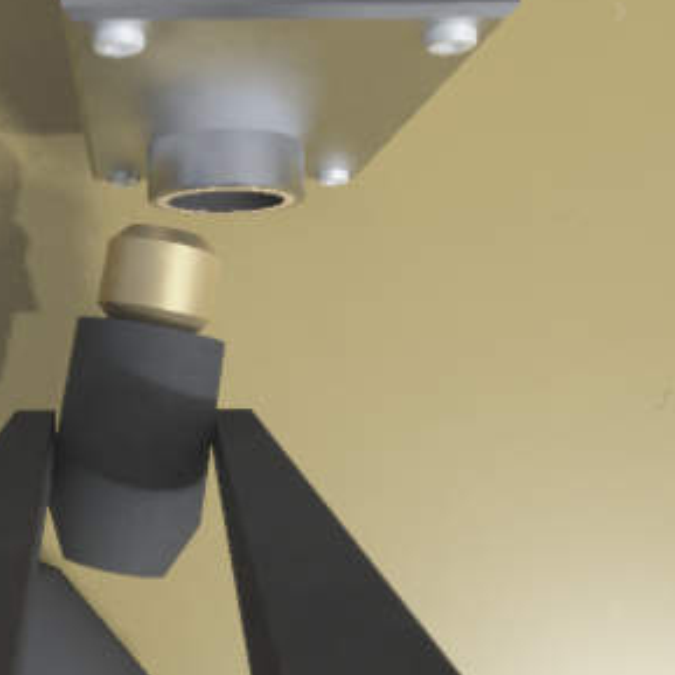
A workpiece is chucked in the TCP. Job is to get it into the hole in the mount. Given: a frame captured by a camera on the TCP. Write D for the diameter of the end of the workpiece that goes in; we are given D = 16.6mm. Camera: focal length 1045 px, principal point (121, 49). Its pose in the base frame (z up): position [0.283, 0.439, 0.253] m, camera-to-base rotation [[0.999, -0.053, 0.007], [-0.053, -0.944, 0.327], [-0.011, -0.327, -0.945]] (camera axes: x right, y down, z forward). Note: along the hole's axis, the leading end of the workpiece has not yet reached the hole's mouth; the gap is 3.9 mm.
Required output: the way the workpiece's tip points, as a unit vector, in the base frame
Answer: [0.22, 0.97, 0.00]
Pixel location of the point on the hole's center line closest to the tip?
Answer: (226, 228)
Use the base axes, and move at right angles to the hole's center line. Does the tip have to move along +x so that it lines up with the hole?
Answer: yes
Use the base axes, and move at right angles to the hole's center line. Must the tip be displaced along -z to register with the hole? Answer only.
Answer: no
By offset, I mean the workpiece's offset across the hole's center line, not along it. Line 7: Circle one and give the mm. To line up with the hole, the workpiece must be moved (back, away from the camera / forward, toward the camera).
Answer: Forward, toward the camera, 3.5 mm
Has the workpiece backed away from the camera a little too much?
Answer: Yes
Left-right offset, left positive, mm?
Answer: 8.7 mm
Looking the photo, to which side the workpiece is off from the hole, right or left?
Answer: Left
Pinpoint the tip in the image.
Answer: (166, 233)
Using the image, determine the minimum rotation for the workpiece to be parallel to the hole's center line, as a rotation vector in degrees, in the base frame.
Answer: [0, 0, 10]
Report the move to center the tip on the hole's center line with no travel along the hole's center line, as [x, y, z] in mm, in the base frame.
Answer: [8.5, -0.4, 4.0]
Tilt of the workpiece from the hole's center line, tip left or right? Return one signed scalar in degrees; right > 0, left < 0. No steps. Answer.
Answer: 10
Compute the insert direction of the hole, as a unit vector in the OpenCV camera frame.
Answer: [0.00, -0.95, 0.33]
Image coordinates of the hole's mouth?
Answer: (225, 201)
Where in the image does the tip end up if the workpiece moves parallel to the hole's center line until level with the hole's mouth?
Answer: (166, 207)
